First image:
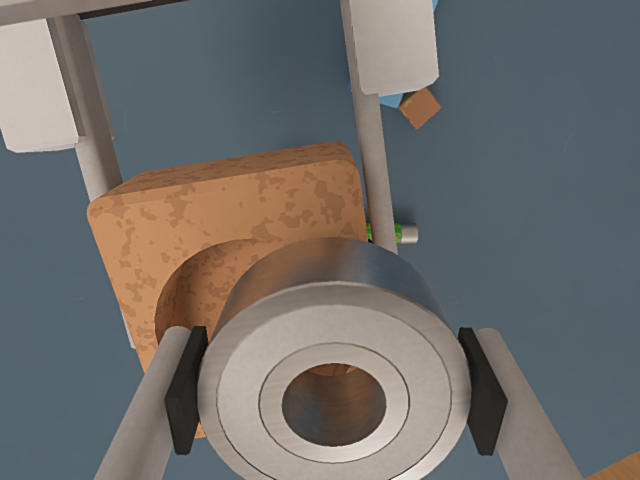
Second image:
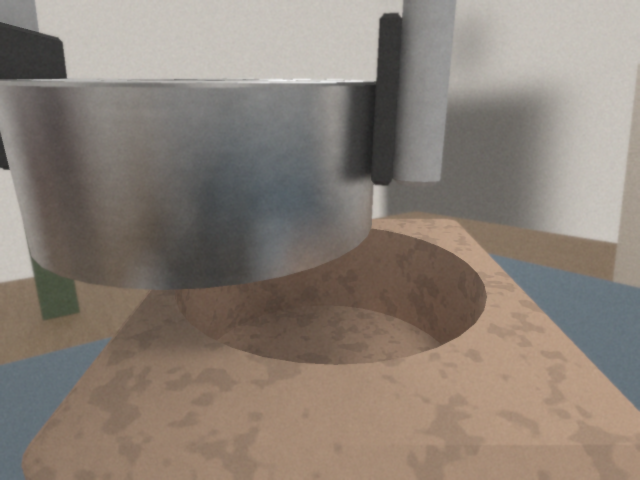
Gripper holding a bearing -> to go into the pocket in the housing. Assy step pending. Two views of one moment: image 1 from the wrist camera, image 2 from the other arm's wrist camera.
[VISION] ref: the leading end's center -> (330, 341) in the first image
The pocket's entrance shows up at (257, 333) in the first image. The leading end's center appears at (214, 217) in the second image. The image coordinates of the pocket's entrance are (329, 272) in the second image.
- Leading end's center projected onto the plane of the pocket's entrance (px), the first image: (329, 316)
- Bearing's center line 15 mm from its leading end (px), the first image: (333, 400)
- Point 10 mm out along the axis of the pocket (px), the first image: (250, 365)
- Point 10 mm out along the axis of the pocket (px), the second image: (330, 201)
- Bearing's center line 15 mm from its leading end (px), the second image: (203, 91)
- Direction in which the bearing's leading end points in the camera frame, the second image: [0.00, 0.94, 0.35]
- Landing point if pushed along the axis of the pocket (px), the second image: (219, 277)
